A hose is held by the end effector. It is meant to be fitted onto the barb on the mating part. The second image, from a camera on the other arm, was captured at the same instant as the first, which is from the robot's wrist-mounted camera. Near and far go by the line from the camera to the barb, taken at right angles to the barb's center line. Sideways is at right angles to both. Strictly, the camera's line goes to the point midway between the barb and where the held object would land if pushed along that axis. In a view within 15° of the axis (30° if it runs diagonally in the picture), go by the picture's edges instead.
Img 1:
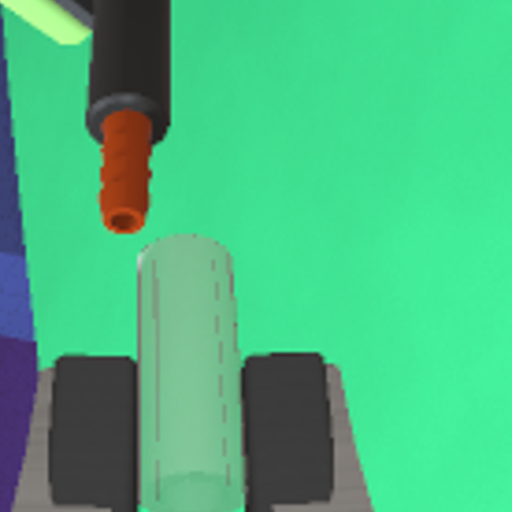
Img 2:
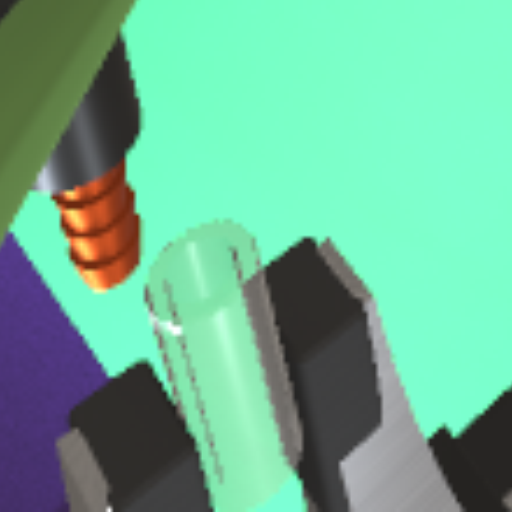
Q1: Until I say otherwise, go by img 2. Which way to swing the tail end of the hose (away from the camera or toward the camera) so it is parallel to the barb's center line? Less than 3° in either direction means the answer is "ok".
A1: ok

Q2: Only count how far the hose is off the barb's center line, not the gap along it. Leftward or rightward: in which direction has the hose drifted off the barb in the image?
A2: Rightward

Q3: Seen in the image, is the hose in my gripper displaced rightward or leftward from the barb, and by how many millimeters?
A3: Rightward, 6.0 mm

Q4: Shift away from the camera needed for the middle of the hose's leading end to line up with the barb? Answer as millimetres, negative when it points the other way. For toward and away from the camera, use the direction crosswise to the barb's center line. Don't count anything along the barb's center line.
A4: -0.5

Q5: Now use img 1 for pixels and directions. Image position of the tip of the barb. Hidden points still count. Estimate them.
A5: (123, 221)

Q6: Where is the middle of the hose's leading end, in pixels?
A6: (184, 261)

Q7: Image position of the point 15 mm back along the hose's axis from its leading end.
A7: (189, 389)

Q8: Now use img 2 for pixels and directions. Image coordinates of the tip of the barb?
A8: (112, 265)

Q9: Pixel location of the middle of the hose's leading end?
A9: (200, 268)

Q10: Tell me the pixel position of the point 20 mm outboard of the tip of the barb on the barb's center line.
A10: (156, 423)

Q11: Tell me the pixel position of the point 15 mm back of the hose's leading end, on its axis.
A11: (230, 381)

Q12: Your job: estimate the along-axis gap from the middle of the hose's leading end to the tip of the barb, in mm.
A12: 5.8

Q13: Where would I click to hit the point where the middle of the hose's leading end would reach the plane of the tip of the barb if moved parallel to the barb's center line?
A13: (189, 221)

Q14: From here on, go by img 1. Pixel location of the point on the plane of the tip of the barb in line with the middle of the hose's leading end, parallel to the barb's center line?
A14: (183, 216)
